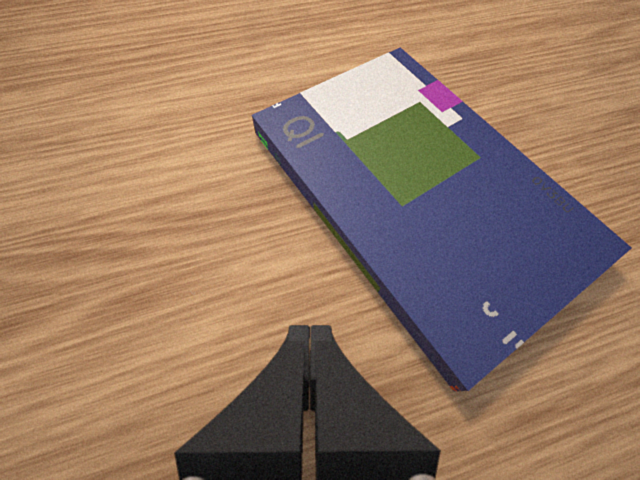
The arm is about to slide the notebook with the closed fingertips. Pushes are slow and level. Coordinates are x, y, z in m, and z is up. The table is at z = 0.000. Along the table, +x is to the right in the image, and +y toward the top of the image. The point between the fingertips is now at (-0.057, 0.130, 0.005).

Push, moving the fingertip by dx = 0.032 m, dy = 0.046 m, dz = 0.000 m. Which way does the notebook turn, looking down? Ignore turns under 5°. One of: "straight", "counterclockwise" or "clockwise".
straight

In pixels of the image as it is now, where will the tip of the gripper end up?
(393, 218)

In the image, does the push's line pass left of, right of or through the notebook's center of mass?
Through it
